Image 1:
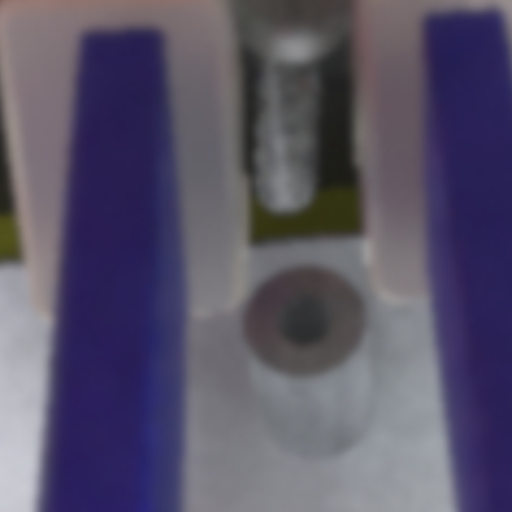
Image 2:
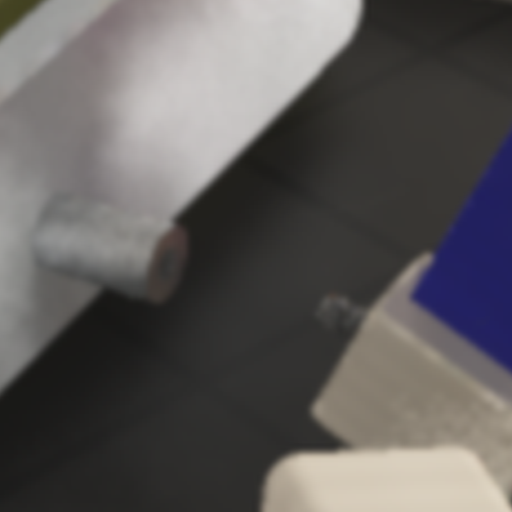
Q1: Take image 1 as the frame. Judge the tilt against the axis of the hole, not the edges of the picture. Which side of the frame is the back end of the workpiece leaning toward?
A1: Right
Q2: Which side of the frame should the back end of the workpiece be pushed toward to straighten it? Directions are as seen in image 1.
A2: Left
